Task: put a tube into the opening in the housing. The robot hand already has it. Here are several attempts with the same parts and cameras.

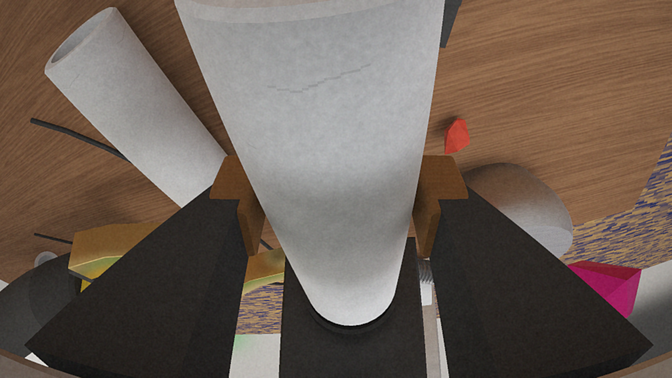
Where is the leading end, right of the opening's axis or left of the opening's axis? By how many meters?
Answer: 0.000 m
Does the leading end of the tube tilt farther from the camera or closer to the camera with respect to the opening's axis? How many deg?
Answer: 0 degrees
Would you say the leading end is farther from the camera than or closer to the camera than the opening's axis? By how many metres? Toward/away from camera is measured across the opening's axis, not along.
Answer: 0.000 m
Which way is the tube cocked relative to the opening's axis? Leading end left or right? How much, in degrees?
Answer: Right, 2 degrees

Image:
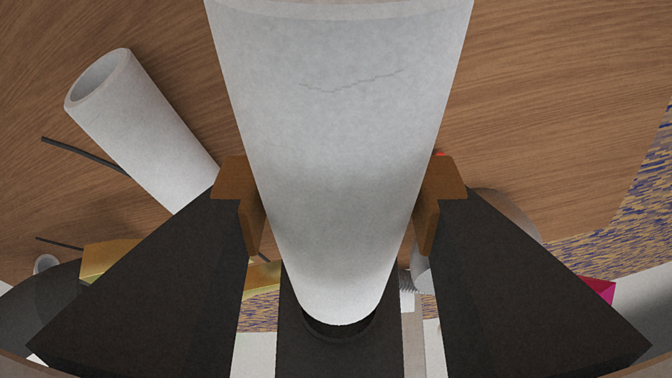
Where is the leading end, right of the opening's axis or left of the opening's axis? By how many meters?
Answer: 0.000 m
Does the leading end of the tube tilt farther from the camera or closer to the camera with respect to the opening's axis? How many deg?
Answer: 0 degrees
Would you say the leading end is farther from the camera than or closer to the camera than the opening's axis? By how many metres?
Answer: 0.000 m
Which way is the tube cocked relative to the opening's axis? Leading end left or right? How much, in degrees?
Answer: 0 degrees

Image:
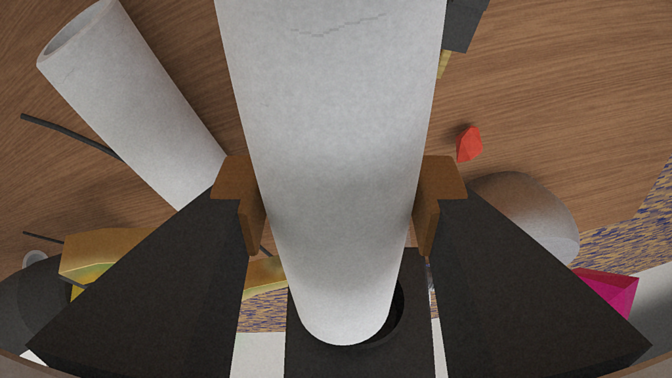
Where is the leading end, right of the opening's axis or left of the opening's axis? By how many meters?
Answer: Left, 0.006 m
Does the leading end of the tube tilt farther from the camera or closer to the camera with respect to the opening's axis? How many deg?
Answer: Closer, 8 degrees
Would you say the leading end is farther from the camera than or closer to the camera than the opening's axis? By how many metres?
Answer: Closer, 0.002 m
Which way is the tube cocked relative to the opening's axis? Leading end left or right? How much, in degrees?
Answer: Right, 2 degrees

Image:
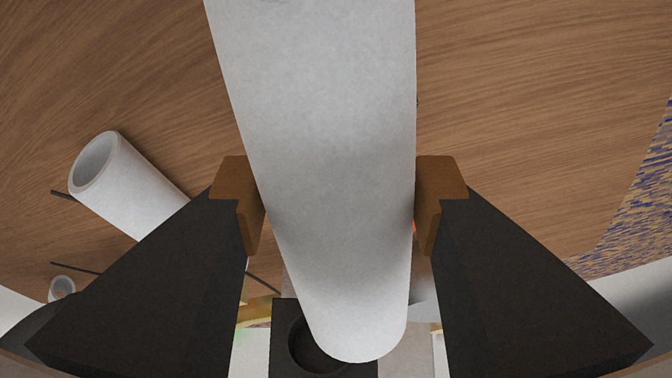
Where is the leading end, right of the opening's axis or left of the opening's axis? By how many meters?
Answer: Right, 0.018 m
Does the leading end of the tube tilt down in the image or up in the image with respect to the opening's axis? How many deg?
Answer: Down, 16 degrees
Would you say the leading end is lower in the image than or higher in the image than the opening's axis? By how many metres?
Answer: 0.000 m
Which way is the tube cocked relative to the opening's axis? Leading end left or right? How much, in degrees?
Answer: Right, 5 degrees
